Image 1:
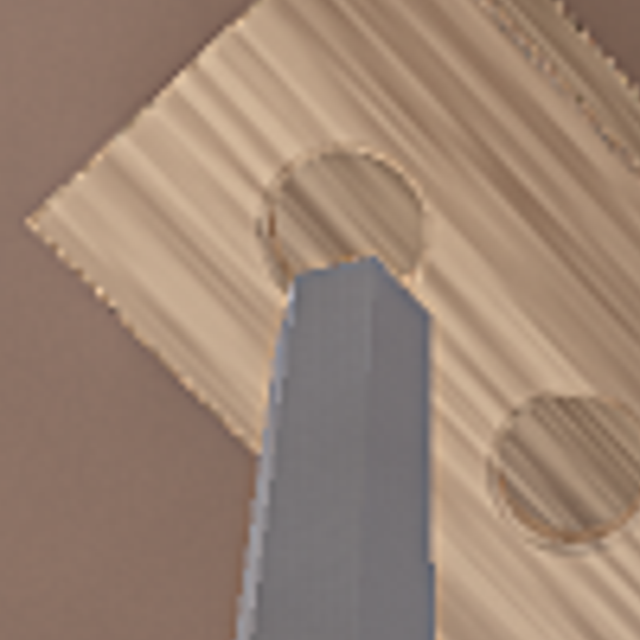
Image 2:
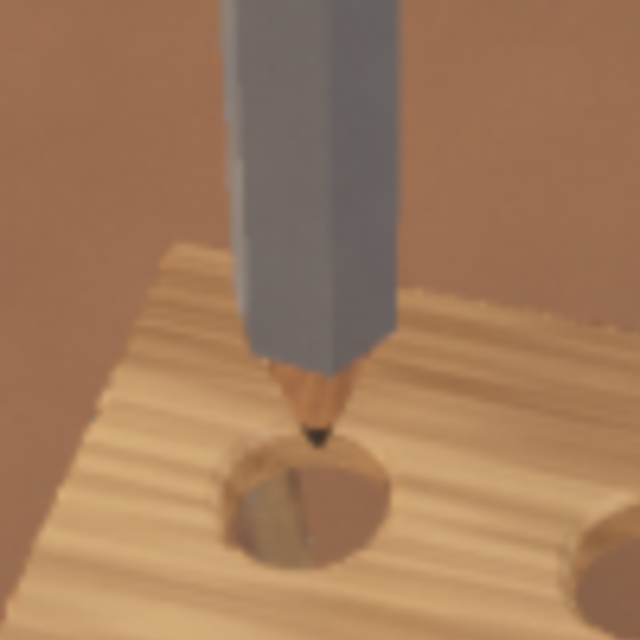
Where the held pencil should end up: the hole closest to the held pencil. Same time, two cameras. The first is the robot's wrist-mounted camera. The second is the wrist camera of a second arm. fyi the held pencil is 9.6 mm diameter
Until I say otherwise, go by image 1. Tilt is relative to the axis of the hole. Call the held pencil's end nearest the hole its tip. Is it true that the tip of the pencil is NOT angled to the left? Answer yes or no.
no
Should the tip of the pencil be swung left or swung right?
It should be swung right.
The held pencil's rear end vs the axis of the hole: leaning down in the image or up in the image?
down
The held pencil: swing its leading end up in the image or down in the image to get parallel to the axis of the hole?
down
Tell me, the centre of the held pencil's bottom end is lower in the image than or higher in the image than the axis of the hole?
lower
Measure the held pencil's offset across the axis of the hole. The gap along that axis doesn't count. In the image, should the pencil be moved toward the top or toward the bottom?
Top
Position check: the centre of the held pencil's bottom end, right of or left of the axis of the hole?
right
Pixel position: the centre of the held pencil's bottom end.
(357,263)
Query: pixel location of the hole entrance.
(347,231)
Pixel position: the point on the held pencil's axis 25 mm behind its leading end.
(348,393)
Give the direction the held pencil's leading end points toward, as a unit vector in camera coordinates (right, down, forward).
[-0.09, -0.45, 0.89]
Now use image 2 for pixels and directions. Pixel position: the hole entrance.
(303,492)
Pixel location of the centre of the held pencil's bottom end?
(317,440)
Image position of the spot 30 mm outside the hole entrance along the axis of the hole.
(237,165)
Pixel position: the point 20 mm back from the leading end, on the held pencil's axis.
(313,240)
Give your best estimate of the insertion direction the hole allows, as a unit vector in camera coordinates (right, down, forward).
[0.03, 0.56, 0.83]
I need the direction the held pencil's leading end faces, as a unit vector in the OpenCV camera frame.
[-0.08, 0.50, 0.86]
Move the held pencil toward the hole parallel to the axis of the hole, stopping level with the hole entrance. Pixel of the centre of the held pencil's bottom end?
(328,495)
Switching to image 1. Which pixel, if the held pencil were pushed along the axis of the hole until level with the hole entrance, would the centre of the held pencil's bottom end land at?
(364,247)
